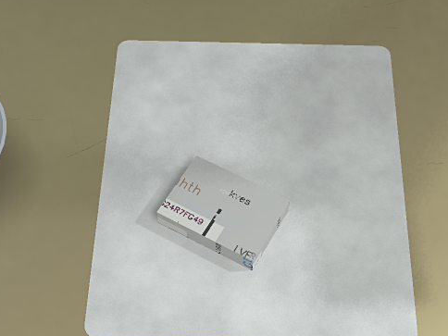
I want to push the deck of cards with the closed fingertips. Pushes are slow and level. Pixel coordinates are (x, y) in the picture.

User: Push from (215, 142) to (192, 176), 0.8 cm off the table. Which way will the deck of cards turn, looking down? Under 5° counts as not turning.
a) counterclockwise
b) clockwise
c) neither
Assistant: a
